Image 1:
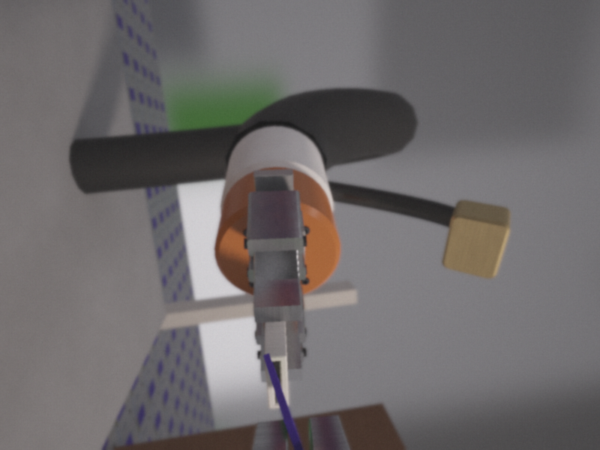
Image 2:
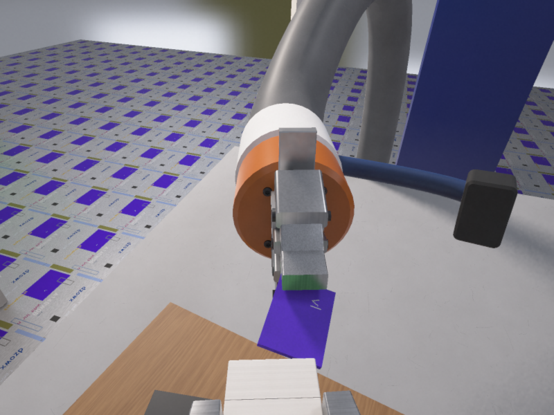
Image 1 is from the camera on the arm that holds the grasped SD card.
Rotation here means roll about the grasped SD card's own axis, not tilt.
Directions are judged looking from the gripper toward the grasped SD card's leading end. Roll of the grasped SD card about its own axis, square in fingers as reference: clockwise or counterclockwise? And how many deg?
14 degrees counterclockwise
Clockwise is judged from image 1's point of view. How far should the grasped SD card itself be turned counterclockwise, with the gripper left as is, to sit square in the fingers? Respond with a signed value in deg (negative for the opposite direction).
-14
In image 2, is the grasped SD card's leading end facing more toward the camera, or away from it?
Toward
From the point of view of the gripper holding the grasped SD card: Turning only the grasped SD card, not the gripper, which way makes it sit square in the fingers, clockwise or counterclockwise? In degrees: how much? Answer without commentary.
14 degrees clockwise
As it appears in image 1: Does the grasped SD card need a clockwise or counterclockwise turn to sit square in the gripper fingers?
Clockwise
